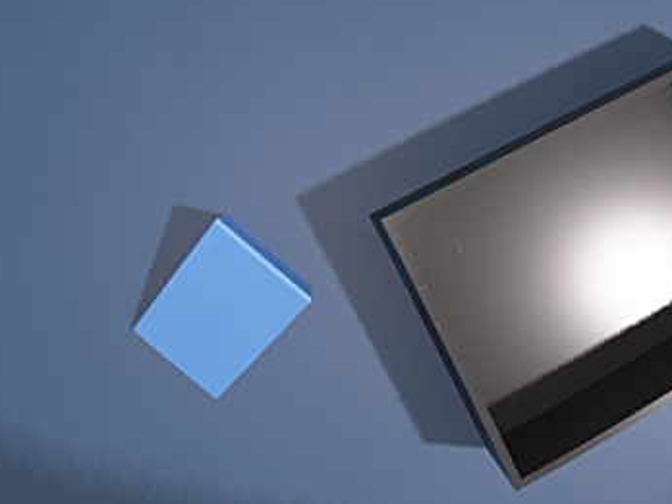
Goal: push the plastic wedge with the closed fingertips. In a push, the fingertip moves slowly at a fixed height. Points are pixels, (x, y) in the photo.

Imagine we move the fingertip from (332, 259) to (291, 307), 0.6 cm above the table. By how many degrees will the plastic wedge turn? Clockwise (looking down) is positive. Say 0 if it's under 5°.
24
